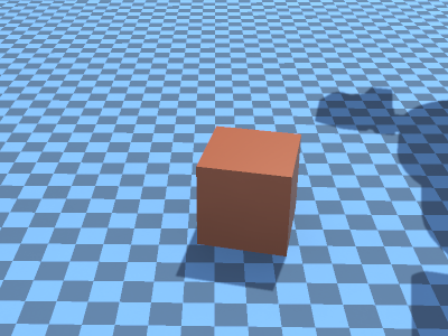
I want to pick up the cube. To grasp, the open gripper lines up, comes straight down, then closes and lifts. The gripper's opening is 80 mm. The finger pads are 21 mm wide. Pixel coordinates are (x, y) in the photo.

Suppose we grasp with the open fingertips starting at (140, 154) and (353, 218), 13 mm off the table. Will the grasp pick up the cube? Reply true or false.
true
